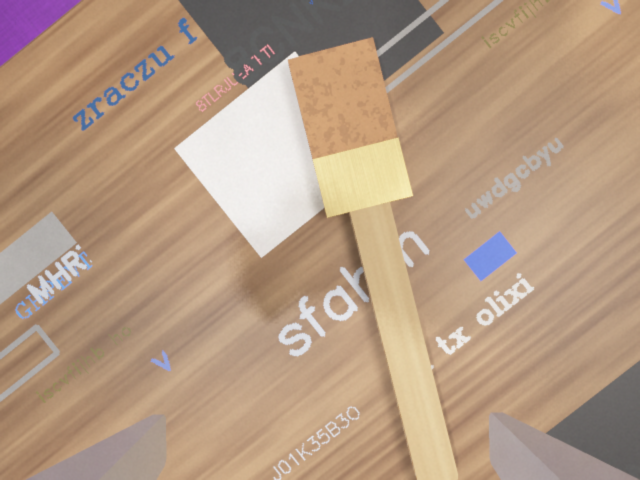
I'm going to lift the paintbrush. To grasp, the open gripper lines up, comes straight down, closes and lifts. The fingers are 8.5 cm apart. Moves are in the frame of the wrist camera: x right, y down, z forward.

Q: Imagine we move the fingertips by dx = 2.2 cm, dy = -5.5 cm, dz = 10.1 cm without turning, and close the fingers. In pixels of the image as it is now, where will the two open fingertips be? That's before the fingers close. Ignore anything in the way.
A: (279, 234) and (469, 232)

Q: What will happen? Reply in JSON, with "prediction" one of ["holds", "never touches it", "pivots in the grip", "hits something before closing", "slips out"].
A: {"prediction": "holds"}

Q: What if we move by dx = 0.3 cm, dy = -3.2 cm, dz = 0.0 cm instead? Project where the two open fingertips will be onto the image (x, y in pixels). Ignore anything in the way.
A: (177, 318) and (500, 315)

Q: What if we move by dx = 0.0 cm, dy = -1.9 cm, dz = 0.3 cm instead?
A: (169, 364) and (485, 362)

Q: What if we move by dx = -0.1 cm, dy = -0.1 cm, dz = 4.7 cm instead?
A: (202, 387) and (446, 385)
